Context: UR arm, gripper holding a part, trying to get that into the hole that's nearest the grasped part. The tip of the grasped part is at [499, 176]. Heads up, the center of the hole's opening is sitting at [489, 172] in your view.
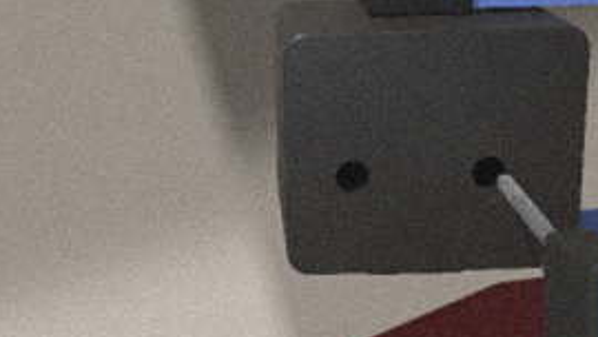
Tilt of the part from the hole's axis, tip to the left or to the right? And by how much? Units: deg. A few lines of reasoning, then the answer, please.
Tip at [499, 176]
20 mm back along its center line: [532, 217]
If it were straight, that would be at [532, 217]
The difference has a component of 0.0 px to the right
At about 7.63 px/mm, that's 0.0 / 7.63 = 0.0 mm
Its back end leans asin(0.0 / 20) = 0° that way
Answer: 0 degrees
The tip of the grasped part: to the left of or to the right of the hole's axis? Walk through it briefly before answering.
Tip at [499, 176], hole at [489, 172]
Gap along the axis ≈ 1.6 mm
Pushed straight in, it lands at [497, 173]
Its miss has a component of 8.3 px to the right
Scale that way ≈ 6.75 px/mm
Offset = 8.3 / 6.75 = 1.2 mm
Answer: Right
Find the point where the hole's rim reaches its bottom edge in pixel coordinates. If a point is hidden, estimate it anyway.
[488, 189]
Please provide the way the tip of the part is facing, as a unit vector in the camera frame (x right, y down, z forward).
[0.00, -0.30, 0.95]
